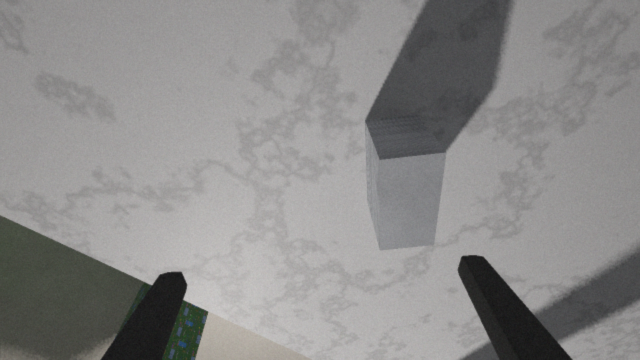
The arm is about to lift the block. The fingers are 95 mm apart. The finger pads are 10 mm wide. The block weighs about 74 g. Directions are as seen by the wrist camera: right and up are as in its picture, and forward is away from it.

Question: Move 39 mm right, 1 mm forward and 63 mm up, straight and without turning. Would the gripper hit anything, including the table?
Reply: No.

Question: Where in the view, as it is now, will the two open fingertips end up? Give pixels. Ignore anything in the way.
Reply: (298, 96) and (571, 82)
